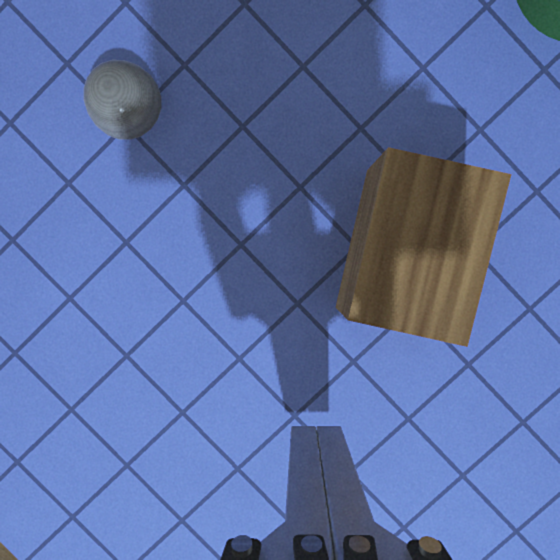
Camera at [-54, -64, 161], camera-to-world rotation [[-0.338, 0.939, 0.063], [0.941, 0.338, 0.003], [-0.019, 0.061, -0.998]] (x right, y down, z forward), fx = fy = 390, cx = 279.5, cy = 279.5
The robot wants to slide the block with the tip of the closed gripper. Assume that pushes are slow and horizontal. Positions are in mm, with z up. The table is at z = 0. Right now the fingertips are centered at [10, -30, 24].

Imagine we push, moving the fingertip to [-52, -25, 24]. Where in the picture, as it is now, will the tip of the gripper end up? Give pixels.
[391, 300]

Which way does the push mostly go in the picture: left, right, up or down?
up

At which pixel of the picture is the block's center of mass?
[412, 249]

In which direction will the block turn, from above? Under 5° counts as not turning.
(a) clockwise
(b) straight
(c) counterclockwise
b

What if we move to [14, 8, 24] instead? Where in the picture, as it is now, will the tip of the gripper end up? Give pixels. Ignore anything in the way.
[410, 501]
